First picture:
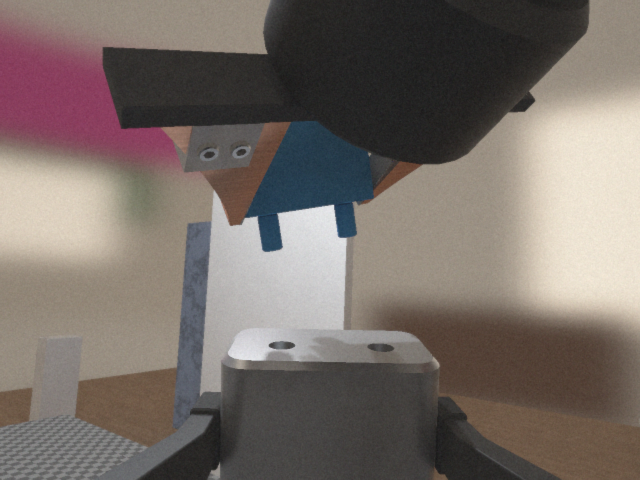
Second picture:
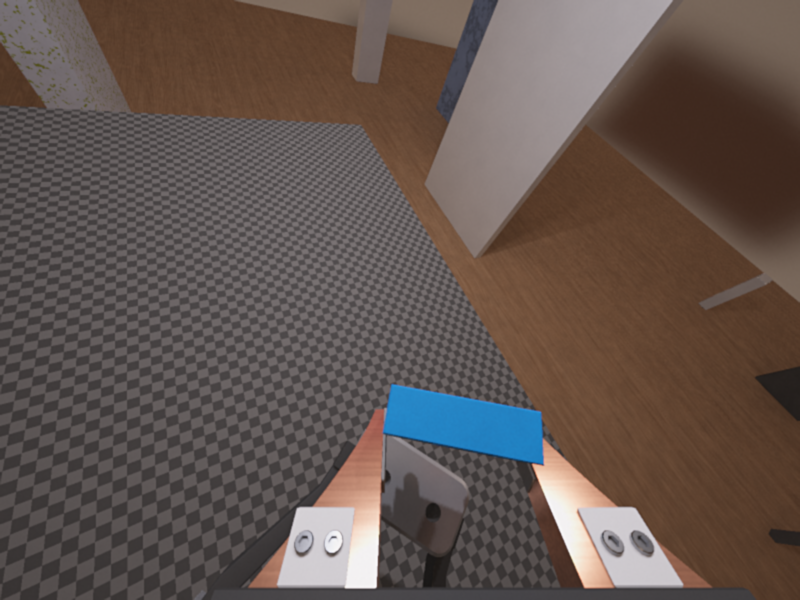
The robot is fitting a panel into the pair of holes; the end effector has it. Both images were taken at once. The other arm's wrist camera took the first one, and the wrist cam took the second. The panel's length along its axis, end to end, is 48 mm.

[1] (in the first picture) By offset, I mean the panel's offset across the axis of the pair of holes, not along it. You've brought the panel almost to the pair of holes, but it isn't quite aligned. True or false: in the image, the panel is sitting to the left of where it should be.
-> True
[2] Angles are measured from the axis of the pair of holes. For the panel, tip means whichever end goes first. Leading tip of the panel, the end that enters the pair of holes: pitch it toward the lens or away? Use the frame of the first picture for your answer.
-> Toward the lens
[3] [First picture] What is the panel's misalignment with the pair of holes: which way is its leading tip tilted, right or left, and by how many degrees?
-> Right, 9 degrees
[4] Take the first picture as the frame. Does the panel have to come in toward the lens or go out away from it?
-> in
